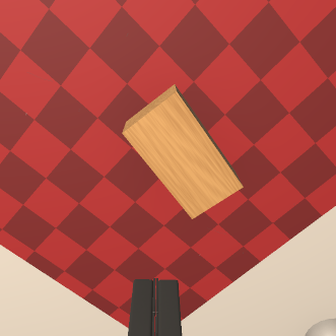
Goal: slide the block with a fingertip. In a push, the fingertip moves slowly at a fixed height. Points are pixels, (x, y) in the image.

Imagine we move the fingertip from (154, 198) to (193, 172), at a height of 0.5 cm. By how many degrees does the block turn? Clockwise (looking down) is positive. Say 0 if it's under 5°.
-34

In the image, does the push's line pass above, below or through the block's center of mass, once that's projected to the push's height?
Below it

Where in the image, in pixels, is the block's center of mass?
(183, 153)
